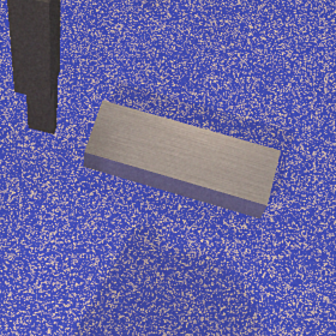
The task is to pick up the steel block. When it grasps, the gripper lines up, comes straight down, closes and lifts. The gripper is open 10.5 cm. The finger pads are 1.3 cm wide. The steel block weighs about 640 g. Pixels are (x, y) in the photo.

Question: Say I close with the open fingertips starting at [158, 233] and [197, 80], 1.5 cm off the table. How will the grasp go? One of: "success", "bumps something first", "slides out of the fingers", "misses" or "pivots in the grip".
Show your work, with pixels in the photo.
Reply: Way in: clear.
The fingers overlap it by 0.5 cm from their tips.
Width at the pads: 3.7 cm
Once gripped, the pads press on it head-on.
Weight: about 640 g
Center of mass: [180, 158], 0.2 cm horizontally from the middle of where it's gripped
The pads can hold that.
Answer: success
